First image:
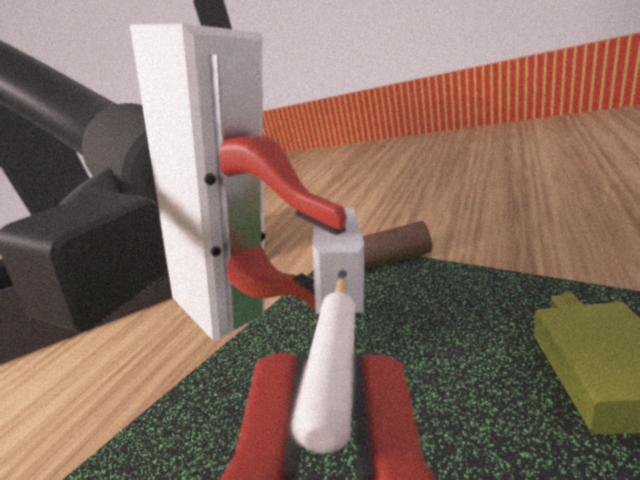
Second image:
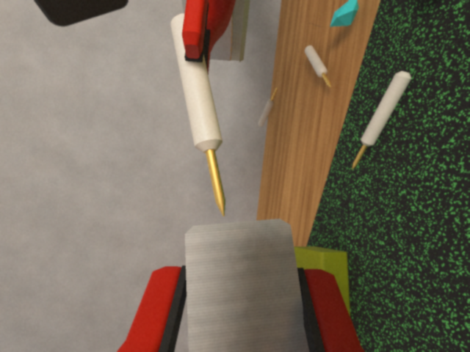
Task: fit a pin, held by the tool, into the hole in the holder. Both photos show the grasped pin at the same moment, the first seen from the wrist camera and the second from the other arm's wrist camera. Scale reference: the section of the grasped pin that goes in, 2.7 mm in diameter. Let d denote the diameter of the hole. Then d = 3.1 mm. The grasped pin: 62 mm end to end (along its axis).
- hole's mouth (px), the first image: (342,274)
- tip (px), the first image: (342,278)
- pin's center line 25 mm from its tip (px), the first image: (337,315)
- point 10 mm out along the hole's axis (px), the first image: (344,291)
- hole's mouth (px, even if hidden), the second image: (224,226)
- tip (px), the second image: (223,216)
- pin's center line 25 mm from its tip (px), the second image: (205,130)
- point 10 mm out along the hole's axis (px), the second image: (221,189)
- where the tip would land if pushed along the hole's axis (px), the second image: (224,226)
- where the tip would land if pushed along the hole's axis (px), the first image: (342,274)
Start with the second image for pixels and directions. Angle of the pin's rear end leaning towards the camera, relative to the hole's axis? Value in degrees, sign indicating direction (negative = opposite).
+6
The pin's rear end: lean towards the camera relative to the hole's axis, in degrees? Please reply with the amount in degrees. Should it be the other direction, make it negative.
+6
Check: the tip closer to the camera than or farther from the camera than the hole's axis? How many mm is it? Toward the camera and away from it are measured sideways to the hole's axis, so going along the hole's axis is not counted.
0.1 mm closer
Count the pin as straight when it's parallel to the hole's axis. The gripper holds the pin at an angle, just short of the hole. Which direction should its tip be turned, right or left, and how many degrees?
Left, 7 degrees
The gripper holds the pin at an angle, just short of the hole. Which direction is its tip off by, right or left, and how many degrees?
Right, 7 degrees
